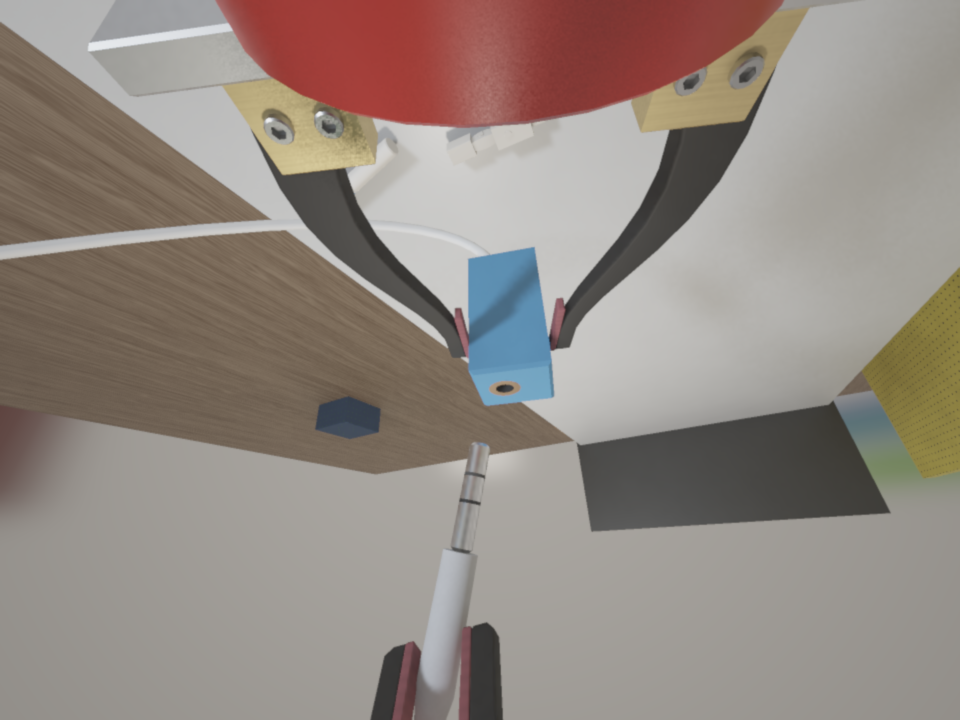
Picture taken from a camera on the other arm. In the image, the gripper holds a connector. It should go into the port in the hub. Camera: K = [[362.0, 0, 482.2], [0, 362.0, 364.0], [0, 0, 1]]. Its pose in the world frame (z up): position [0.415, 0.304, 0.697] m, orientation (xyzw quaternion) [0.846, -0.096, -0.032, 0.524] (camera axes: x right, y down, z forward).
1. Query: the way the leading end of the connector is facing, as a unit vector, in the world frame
[0.23, -0.01, -0.97]
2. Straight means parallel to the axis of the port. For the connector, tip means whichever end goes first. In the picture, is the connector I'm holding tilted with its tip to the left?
No
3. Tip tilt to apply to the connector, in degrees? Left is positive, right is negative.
+12.3°
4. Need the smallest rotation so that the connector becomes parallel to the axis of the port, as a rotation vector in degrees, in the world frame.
[-5, 13, -1]
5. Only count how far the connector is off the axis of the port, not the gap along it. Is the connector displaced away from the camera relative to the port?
No
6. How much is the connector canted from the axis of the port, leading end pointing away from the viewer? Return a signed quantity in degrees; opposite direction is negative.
-6.8
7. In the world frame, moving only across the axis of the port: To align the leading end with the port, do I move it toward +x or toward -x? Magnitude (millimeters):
+x, 6 mm
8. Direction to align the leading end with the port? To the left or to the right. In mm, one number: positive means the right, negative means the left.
9
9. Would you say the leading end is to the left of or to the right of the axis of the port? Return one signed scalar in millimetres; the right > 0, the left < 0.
-9
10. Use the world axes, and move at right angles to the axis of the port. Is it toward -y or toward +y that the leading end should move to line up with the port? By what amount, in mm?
-y, 19 mm
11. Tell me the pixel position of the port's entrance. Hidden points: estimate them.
[504, 388]
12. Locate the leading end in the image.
[480, 444]
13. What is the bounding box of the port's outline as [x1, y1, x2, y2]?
[495, 384, 514, 392]
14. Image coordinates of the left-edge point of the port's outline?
[495, 388]
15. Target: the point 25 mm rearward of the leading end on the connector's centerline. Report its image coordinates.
[464, 532]
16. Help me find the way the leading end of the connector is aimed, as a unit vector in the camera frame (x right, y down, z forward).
[0.18, -0.90, 0.41]
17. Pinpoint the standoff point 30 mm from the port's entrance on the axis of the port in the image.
[510, 465]
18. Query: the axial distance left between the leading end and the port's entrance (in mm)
28 mm
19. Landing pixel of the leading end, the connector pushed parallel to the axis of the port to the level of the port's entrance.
[478, 366]
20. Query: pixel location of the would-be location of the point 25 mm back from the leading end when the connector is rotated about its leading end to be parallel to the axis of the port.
[482, 533]
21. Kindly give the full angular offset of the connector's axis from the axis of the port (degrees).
14.0°
